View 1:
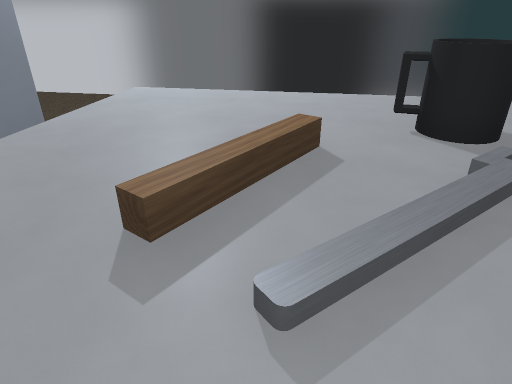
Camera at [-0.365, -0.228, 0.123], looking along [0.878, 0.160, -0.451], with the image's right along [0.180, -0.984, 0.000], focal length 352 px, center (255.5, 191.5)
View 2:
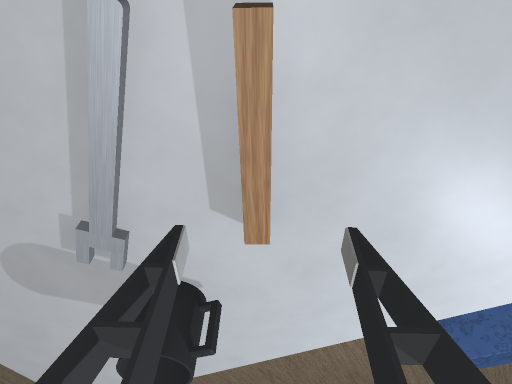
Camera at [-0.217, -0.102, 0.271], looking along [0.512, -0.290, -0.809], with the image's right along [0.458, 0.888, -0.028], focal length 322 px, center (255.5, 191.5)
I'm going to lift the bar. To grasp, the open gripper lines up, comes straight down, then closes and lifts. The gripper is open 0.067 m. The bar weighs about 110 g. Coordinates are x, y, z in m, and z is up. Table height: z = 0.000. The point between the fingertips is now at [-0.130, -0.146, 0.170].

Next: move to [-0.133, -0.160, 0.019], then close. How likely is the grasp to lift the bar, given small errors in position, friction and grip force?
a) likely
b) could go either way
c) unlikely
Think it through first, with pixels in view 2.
Open fingertips: [208, 110] and [290, 110]
Their height above the table: 0.019 m
Way in: clear.
The fingers overlap it by 0.011 m from their tips.
Width at the pads: 0.027 m
Once gripped, the pads press on it head-on.
Weight: about 110 g
Center of mass: [256, 145], 0.034 m horizontally from the middle of where it's gripped
The pads can hold that.
Answer: a

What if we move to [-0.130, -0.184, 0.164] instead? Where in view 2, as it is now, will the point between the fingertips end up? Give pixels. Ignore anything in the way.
[194, 253]

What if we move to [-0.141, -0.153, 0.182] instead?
[235, 247]

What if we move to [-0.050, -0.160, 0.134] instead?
[299, 285]

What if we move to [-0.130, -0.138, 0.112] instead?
[278, 161]

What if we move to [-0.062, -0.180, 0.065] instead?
[264, 215]

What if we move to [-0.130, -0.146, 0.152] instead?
[265, 211]

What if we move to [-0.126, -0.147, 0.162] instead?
[265, 232]
